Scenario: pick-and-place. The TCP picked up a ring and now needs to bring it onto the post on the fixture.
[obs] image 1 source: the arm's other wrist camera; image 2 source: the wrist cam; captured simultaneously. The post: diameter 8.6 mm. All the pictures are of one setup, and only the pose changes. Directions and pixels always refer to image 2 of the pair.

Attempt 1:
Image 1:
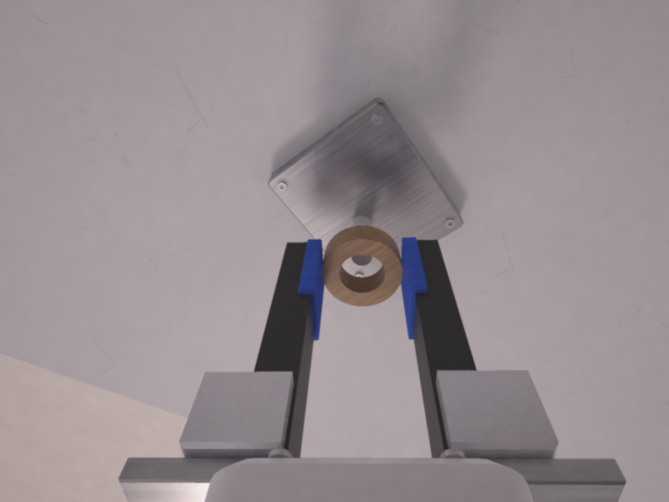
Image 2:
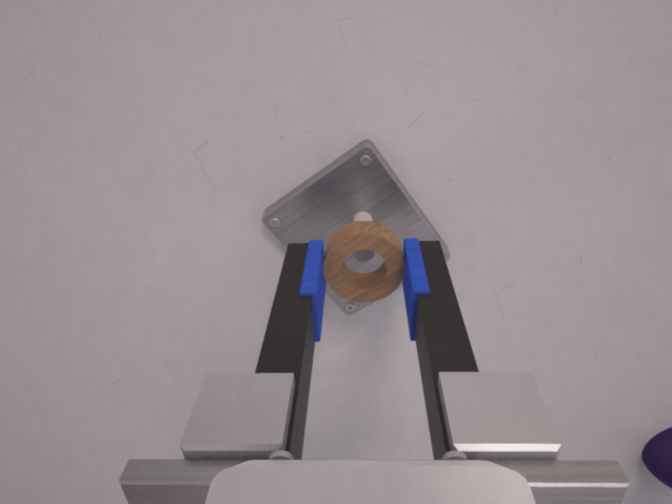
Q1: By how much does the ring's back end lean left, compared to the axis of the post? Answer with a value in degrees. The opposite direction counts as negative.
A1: 0

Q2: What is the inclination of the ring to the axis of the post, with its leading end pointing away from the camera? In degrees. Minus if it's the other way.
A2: 0

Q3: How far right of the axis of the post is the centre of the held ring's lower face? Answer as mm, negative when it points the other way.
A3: 0.0

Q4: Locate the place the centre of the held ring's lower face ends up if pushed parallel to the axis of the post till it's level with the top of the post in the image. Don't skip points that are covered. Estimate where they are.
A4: x=363, y=252

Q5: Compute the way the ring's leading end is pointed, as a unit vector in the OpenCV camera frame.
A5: [0.03, -0.50, 0.87]

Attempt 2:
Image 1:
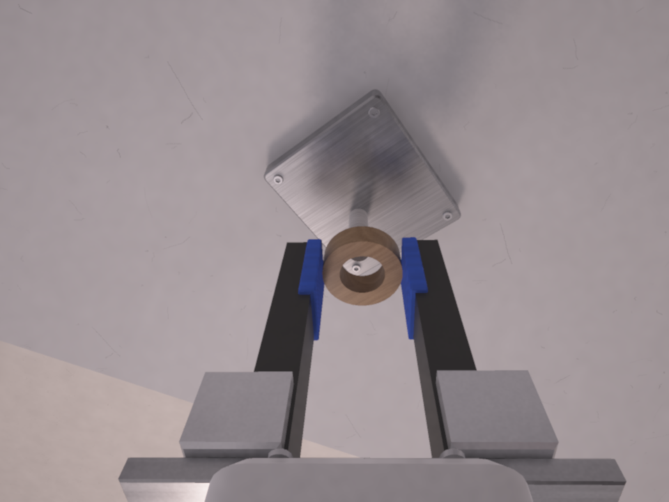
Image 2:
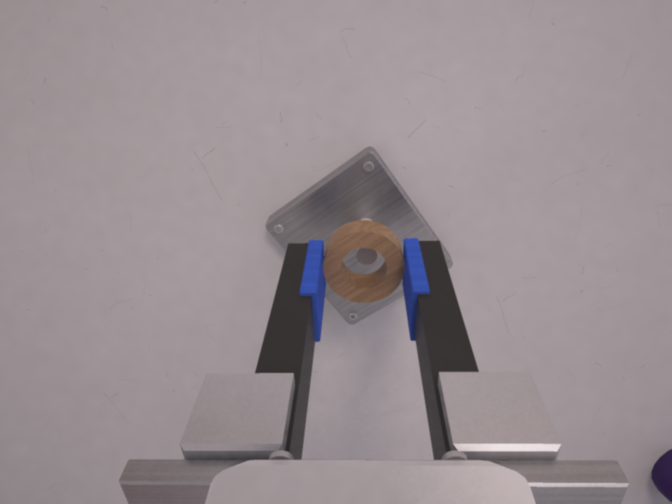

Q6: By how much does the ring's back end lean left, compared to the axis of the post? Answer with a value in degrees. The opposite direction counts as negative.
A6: 0

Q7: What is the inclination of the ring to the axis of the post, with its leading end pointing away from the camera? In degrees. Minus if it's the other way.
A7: 0

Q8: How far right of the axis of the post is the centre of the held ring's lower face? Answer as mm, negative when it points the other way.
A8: -1.3

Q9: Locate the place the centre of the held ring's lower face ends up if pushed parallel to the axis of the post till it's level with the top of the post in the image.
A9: x=363, y=252

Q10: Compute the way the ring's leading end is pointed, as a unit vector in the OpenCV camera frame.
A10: [0.03, -0.44, 0.90]

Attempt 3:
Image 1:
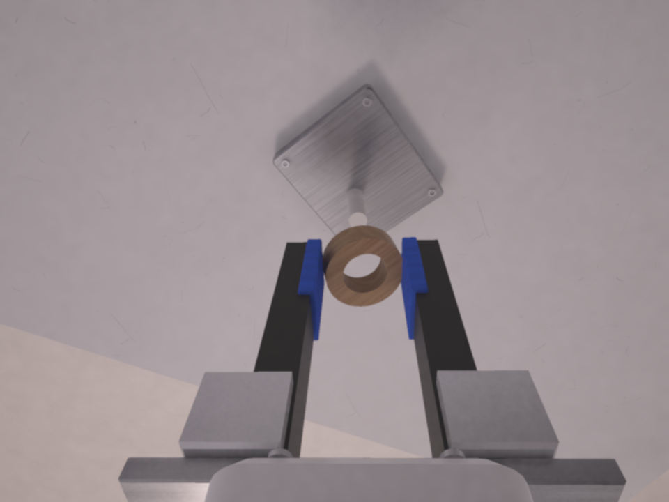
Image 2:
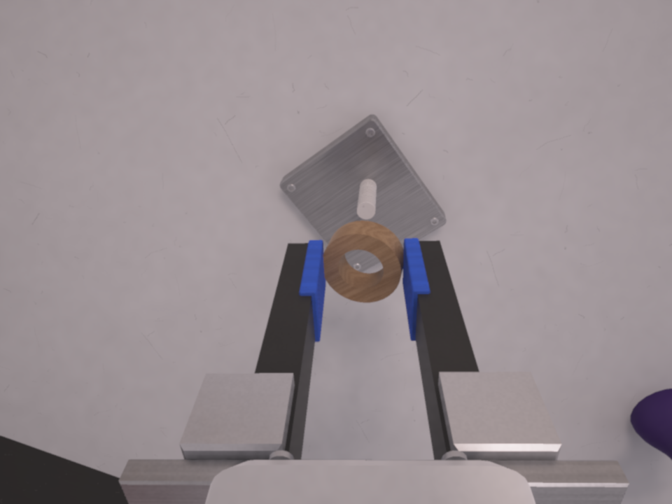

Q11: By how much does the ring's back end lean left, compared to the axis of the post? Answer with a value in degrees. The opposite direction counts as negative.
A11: 8

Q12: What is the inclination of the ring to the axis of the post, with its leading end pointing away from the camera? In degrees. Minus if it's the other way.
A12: -1

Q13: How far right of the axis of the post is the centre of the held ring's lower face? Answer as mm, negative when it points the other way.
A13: 1.5

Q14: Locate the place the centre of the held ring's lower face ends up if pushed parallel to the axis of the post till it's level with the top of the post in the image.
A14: x=369, y=213

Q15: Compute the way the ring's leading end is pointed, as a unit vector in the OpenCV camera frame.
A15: [0.23, -0.49, 0.84]

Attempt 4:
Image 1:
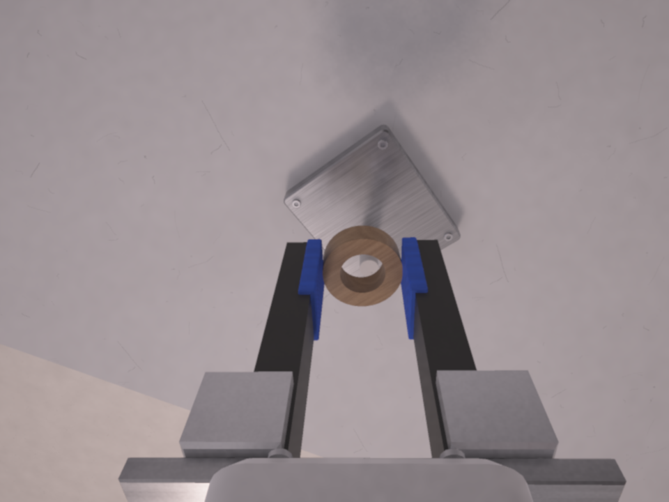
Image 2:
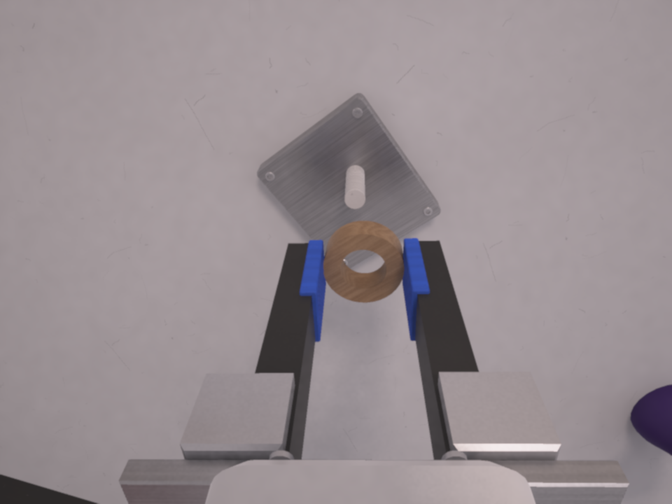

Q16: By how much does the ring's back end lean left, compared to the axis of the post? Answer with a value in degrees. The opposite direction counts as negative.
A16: 2

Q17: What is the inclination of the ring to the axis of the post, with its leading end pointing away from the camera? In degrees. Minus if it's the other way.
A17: 0

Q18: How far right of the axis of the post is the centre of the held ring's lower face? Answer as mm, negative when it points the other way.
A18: 3.7

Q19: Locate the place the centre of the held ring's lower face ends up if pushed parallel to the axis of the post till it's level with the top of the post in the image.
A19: x=363, y=233

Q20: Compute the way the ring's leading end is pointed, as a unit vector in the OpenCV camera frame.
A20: [0.07, -0.50, 0.86]

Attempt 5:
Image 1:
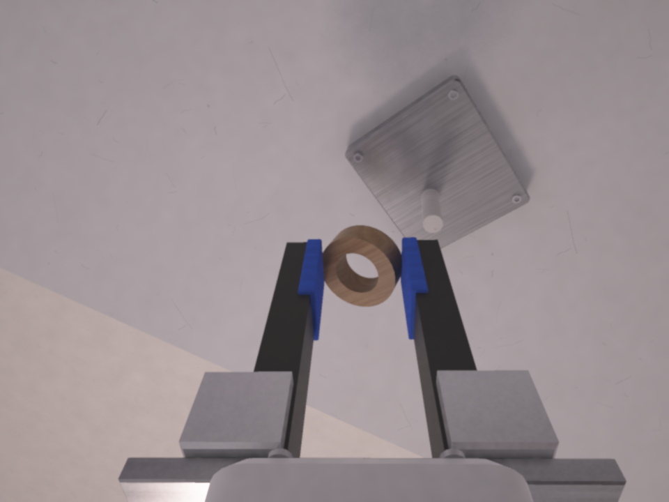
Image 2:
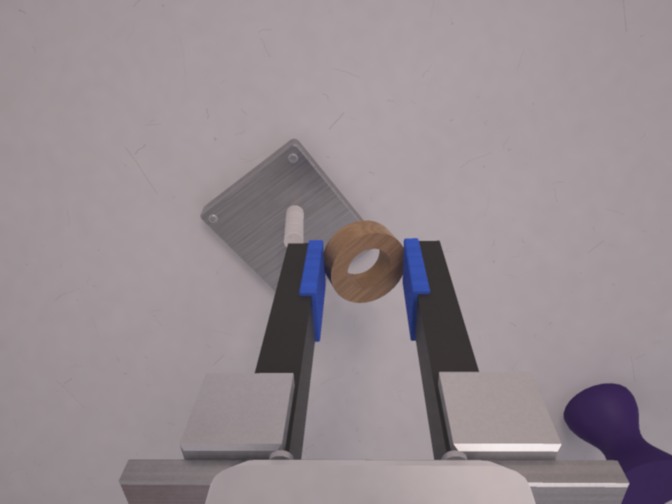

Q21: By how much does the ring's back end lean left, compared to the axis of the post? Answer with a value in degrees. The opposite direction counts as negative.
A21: -15

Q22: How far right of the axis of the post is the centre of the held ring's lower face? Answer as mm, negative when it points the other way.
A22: 27.2

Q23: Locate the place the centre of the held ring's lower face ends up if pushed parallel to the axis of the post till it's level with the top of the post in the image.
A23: x=354, y=228

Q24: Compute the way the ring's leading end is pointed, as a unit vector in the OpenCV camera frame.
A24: [-0.32, -0.47, 0.82]
